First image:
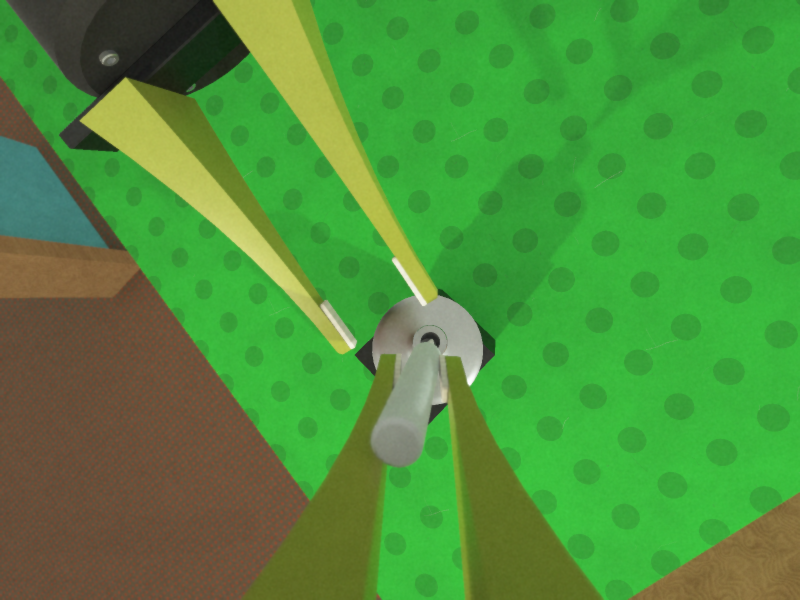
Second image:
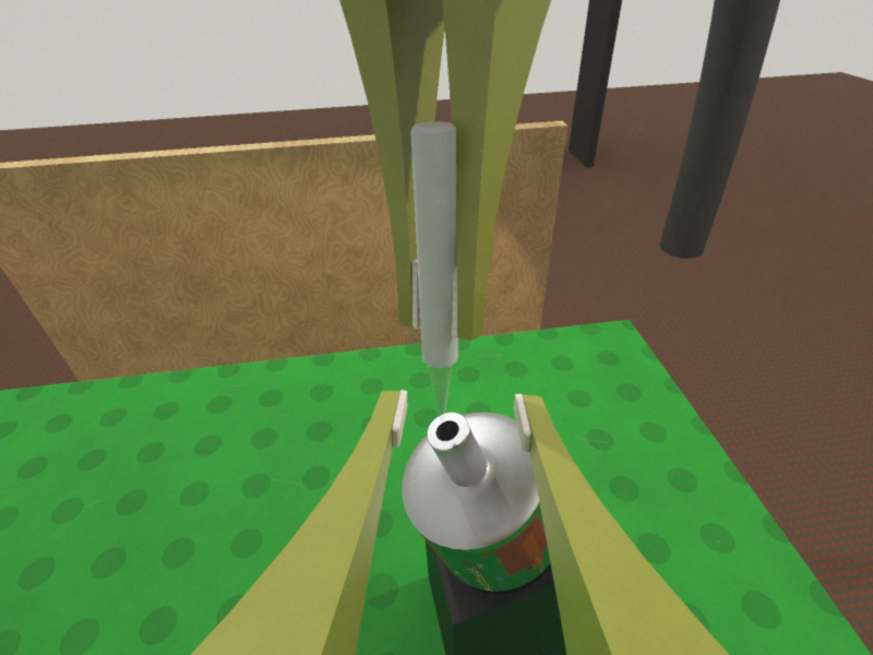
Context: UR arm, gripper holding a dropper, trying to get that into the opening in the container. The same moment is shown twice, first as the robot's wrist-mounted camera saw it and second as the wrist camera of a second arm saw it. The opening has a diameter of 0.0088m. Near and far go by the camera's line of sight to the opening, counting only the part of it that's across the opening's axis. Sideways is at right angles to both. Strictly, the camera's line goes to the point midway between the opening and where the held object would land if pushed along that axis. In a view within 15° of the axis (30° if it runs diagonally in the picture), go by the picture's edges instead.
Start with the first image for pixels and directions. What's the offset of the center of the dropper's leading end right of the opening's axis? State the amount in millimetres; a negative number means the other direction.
0
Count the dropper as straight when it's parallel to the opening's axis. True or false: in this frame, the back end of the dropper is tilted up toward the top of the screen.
False
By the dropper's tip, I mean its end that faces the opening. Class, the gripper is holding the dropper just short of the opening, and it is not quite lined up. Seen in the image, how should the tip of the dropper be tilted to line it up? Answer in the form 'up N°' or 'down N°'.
down 19.5°
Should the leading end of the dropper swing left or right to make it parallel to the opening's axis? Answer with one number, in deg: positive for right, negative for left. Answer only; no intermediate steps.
-7.7
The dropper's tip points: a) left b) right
b
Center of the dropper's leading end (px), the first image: [431, 340]
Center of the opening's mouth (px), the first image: [430, 341]
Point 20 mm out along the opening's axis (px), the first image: [432, 336]
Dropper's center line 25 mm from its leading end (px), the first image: [426, 356]
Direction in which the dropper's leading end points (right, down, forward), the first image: [0.15, -0.13, 0.98]
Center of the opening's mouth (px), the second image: [447, 430]
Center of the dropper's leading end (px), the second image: [441, 420]
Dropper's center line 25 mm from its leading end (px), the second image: [440, 359]
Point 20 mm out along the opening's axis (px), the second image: [428, 396]
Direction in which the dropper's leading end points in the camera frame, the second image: [0.03, 0.86, 0.51]
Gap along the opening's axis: 6 mm
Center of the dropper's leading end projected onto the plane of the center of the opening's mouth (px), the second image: [447, 429]
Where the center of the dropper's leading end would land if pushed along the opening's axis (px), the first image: [430, 342]
